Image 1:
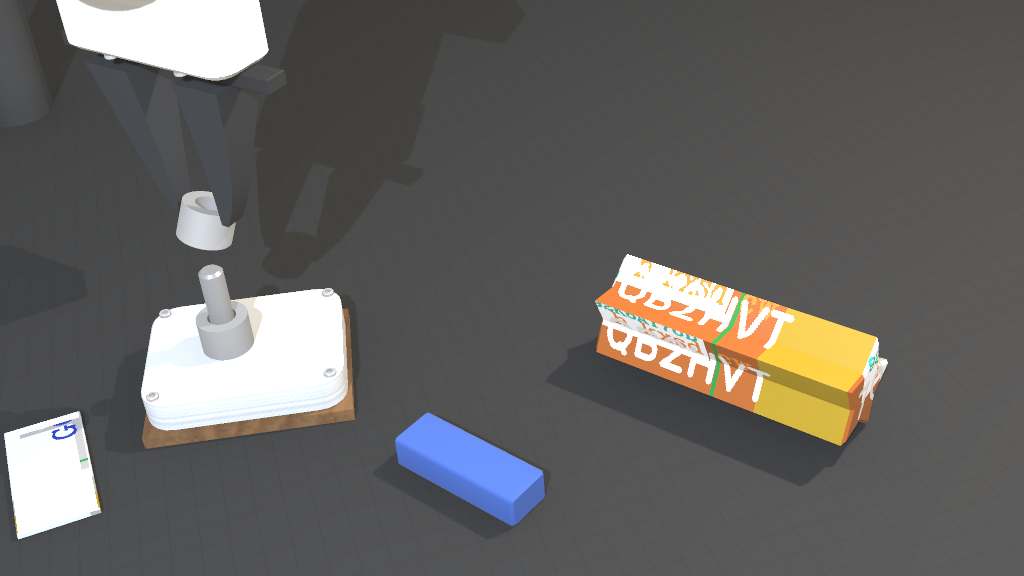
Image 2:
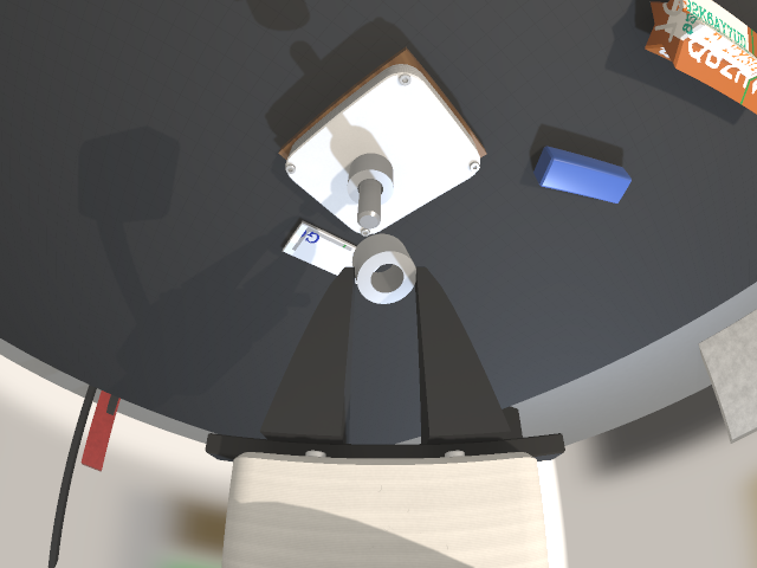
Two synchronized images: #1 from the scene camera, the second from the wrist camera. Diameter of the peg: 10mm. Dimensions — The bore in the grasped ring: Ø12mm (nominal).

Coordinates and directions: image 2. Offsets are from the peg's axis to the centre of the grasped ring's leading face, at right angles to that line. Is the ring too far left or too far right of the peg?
right
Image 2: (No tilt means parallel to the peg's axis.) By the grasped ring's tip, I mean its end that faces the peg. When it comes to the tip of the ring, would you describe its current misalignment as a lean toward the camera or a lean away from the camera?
Away
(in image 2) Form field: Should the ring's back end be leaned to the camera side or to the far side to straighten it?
The back end should be leaned 19.1° to the far side.
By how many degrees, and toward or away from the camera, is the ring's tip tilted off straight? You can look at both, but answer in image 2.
19.1 degrees, away from the camera.
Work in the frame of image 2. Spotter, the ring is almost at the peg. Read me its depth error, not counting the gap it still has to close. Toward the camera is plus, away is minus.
-3 mm
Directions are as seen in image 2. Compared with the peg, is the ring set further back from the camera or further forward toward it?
Further back
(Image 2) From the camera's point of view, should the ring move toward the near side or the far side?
Toward the near side.
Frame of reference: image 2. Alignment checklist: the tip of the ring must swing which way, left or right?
right
